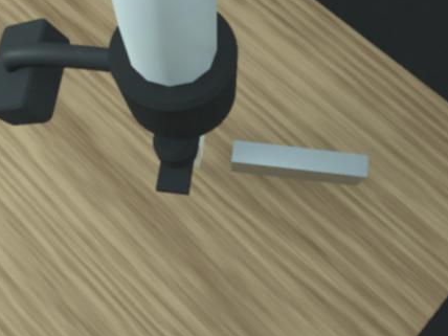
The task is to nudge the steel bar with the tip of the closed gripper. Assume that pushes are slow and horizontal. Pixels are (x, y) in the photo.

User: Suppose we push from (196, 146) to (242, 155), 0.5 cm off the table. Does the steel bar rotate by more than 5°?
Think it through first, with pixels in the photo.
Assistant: In the photo, it goes mostly right.
The center of mass is at (297, 163). Projected to the push's height, it's at (295, 167).
The push's line passes through the center of mass.
Pushing right, through the center of mass, slides it with almost no turn.
Answer: No.
